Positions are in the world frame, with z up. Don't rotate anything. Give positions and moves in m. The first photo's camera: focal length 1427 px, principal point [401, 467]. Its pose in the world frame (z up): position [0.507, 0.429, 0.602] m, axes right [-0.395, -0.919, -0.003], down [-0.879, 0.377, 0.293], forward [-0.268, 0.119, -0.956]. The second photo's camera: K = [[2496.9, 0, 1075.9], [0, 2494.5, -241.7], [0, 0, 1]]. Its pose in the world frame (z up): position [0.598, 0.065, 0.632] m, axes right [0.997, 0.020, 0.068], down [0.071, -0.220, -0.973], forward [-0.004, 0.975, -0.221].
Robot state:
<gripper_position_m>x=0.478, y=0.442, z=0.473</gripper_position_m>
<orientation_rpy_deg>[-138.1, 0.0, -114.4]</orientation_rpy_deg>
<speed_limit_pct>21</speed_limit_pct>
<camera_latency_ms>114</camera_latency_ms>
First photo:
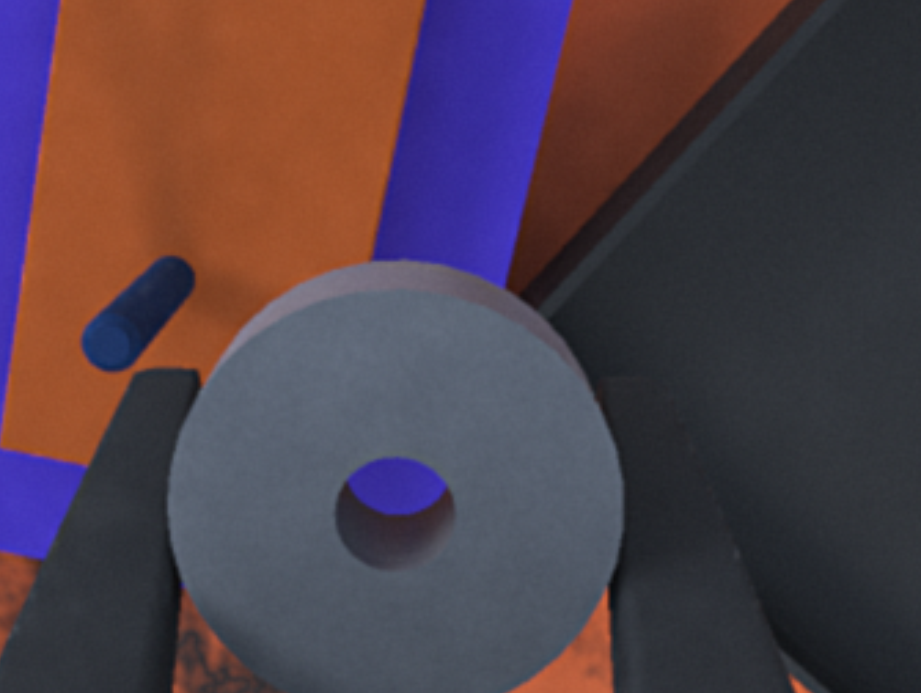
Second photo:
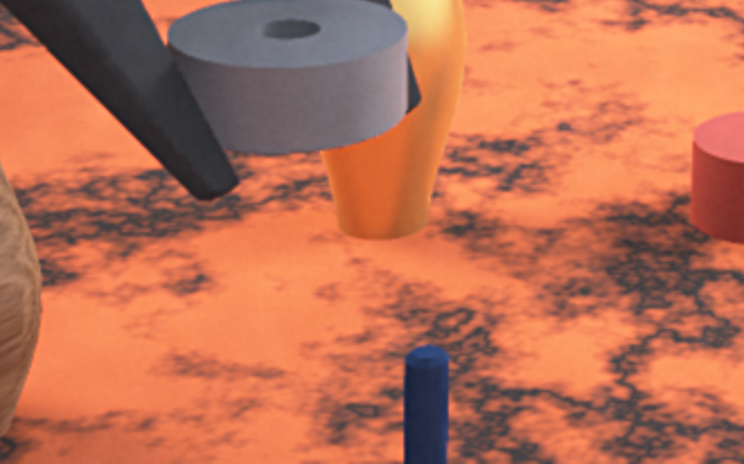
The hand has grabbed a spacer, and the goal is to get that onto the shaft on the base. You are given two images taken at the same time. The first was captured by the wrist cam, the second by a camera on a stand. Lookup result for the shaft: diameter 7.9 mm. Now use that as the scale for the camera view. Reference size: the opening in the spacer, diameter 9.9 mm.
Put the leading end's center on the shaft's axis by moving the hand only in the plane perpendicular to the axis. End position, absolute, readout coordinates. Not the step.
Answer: x=0.491, y=0.478, z=0.473

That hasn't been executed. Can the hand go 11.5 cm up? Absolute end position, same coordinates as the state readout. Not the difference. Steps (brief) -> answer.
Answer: Now at x=0.478, y=0.442, z=0.473
Move by x=0.000, y=0.000, z=0.115
x: 0.478 + 0.000 = 0.478
y: 0.442 + 0.000 = 0.442
z: 0.473 + 0.115 = 0.588
Final answer: x=0.478, y=0.442, z=0.588
